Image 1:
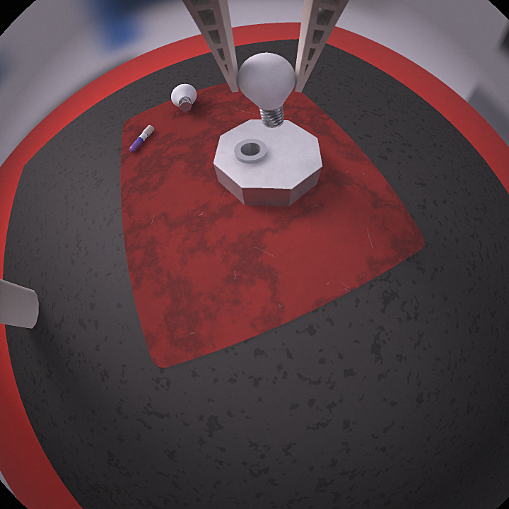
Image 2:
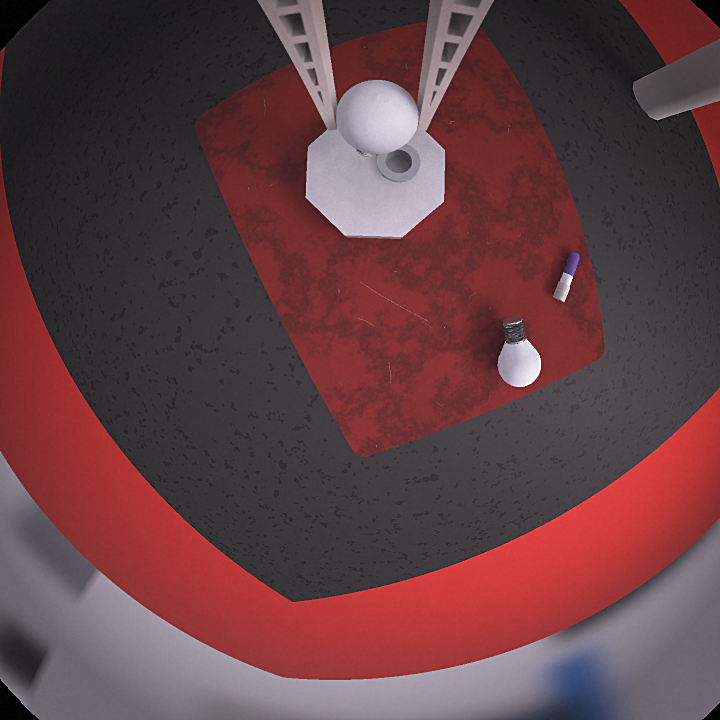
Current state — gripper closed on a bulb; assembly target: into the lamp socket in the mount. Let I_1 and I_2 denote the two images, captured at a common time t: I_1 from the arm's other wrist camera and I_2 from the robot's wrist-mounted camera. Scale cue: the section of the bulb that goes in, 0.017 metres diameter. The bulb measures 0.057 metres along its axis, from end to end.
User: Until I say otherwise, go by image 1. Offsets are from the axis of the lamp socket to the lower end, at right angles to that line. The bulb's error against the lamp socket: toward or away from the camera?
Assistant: Toward

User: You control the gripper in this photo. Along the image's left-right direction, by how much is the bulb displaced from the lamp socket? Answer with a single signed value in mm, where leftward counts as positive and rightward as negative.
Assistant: -19 mm

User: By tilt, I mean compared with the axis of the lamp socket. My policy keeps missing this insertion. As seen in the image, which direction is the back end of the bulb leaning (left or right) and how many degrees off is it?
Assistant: Left, 7 degrees

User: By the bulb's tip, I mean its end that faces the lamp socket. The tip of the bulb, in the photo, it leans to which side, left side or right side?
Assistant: right

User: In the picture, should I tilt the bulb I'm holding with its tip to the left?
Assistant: Yes
